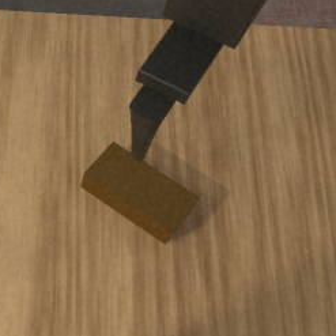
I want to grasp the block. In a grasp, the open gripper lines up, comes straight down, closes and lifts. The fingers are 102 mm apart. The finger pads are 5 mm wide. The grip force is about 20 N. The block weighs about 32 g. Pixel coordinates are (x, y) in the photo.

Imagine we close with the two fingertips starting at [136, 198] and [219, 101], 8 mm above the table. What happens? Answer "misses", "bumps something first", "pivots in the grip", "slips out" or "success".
bumps something first
